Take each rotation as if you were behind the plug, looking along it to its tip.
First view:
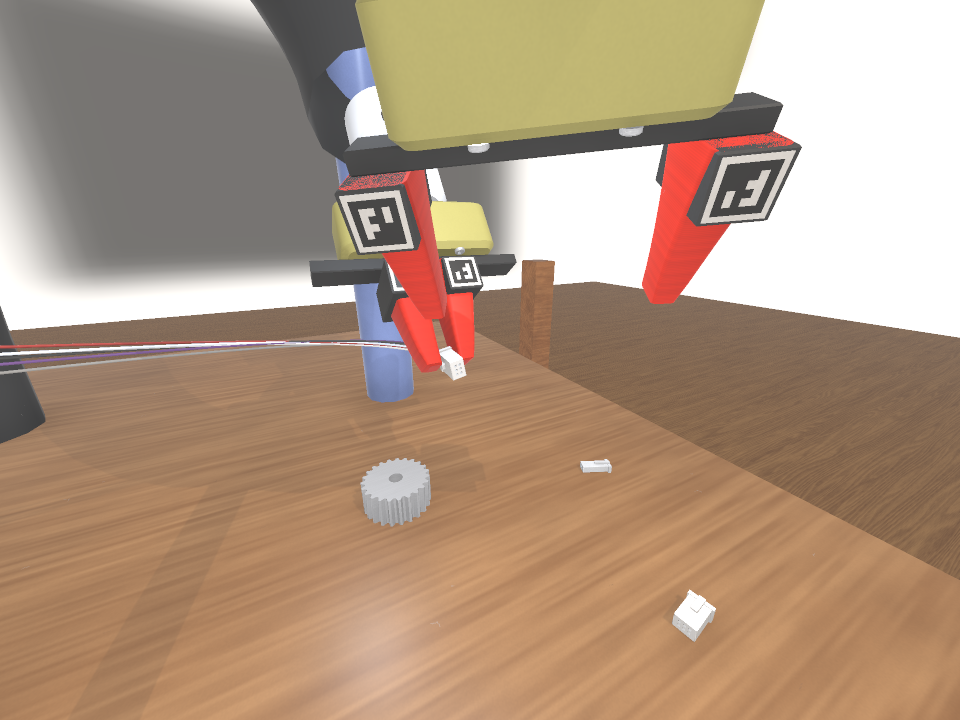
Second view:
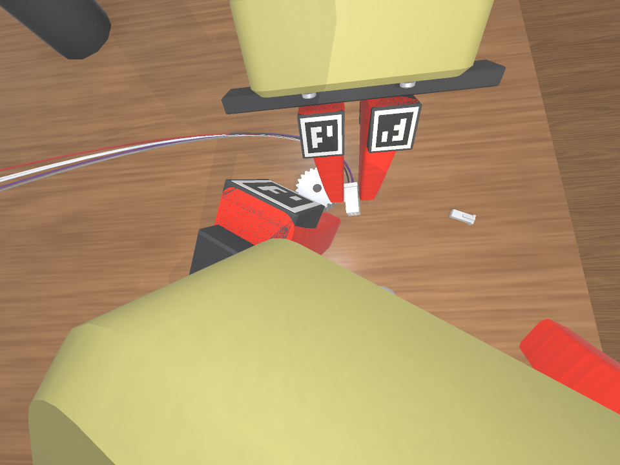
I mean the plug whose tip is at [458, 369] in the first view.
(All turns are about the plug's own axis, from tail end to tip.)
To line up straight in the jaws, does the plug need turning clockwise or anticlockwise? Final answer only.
anticlockwise
